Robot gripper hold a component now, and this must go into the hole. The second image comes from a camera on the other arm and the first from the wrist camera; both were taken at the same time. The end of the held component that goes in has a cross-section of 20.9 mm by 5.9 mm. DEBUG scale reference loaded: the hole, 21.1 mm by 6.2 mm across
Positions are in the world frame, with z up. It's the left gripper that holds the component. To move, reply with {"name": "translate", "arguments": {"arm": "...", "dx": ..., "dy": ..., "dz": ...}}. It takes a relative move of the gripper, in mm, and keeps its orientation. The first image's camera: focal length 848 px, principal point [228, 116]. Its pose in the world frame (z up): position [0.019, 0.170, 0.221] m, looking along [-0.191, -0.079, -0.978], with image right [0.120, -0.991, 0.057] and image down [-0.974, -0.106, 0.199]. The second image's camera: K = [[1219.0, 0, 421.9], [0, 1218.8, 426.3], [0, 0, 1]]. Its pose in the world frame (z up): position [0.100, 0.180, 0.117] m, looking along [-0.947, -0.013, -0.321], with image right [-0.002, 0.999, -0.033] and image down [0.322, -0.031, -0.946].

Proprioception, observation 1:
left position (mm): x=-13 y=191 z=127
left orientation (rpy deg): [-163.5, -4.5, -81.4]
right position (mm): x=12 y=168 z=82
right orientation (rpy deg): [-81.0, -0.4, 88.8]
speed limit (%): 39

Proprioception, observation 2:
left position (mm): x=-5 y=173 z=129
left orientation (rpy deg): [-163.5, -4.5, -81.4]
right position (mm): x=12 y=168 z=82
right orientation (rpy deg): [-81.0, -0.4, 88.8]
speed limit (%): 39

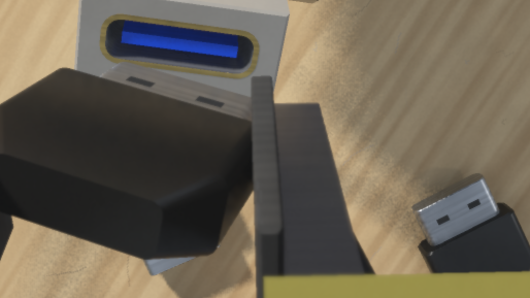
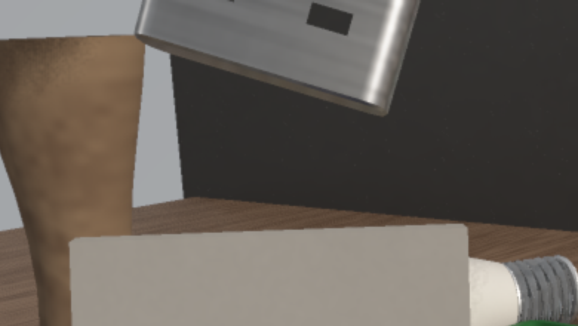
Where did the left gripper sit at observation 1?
x=-13 y=191 z=127

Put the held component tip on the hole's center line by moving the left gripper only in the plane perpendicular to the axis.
{"name": "translate", "arguments": {"arm": "left", "dx": 1, "dy": 1, "dz": 0}}

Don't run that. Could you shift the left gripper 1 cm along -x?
{"name": "translate", "arguments": {"arm": "left", "dx": -10, "dy": 0, "dz": 0}}
